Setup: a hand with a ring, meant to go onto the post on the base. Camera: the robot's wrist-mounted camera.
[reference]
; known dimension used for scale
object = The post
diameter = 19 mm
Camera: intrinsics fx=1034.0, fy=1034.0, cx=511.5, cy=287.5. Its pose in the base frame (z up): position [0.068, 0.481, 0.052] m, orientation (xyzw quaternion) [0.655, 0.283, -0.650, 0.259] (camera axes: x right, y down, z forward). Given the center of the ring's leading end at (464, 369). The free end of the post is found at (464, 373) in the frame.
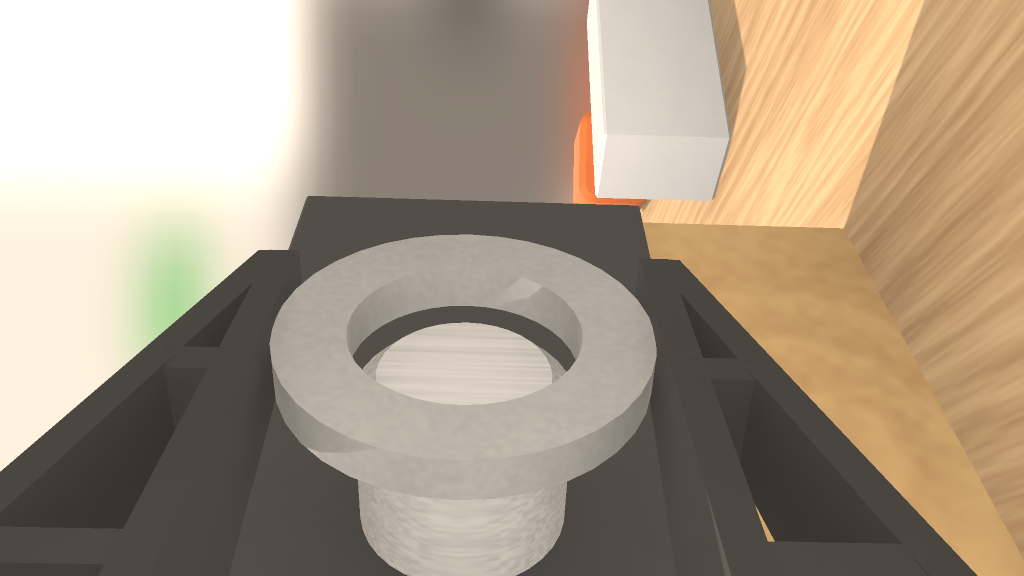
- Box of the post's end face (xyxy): [375, 322, 551, 431]
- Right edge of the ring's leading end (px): (648, 371)
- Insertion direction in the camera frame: [-0.03, 0.84, 0.54]
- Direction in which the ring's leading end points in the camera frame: [-0.04, 0.84, 0.54]
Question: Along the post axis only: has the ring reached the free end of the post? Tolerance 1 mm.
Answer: Yes
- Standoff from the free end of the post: 0.3 mm
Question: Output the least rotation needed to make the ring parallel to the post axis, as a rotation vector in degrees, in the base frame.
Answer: [0, 0, 0]
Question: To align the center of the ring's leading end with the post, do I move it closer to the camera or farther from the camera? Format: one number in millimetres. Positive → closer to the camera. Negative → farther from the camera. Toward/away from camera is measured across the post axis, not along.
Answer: +0.2
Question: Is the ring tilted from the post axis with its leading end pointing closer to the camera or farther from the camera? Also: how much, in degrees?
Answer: 0 degrees
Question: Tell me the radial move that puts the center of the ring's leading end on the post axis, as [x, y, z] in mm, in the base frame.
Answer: [0.1, 0.0, 0.0]
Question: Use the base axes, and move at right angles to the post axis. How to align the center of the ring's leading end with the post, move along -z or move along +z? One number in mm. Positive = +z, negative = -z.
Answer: 0.0
